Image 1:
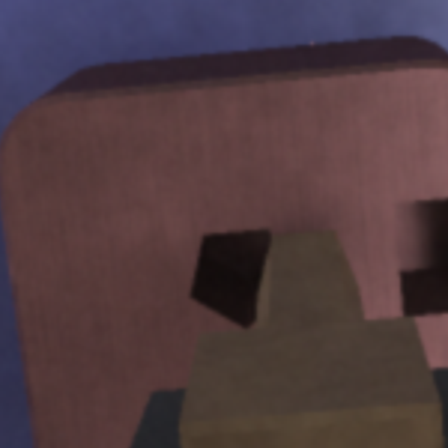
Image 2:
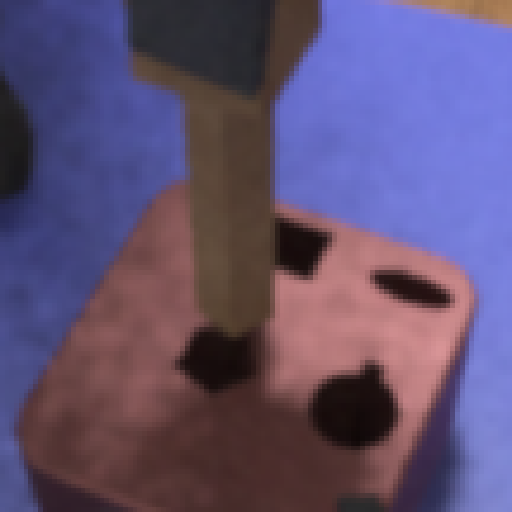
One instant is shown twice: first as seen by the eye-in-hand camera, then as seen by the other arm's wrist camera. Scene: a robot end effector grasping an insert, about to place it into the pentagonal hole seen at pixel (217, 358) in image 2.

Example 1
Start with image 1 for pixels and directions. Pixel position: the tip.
(307, 274)
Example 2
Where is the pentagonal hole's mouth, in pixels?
(240, 275)
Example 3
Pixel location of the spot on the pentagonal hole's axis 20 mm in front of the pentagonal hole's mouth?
(236, 306)
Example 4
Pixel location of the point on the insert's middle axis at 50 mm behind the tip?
(311, 364)
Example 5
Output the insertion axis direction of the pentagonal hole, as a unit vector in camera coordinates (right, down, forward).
[-0.02, -0.19, 0.98]
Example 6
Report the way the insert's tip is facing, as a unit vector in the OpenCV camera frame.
[-0.02, -0.19, 0.98]
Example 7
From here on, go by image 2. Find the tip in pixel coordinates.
(237, 303)
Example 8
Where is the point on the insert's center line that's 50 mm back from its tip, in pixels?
(231, 146)
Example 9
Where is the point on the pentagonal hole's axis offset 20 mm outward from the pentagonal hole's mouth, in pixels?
(214, 303)
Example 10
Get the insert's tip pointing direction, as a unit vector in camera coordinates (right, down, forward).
[0.02, 0.56, 0.83]
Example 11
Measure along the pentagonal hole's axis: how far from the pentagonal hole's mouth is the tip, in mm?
5.4 mm
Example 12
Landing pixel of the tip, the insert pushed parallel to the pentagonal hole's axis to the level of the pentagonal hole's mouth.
(237, 318)
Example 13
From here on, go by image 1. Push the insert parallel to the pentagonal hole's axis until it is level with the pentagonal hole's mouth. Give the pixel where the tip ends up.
(307, 266)
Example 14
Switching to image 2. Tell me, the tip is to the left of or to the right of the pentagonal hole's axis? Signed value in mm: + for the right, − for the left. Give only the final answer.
4.7
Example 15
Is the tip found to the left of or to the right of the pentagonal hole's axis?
Right
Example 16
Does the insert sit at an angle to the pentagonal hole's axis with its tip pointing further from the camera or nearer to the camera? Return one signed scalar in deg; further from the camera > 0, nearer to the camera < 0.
0
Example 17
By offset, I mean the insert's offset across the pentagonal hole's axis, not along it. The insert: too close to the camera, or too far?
Too far
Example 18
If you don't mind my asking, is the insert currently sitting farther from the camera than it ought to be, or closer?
farther
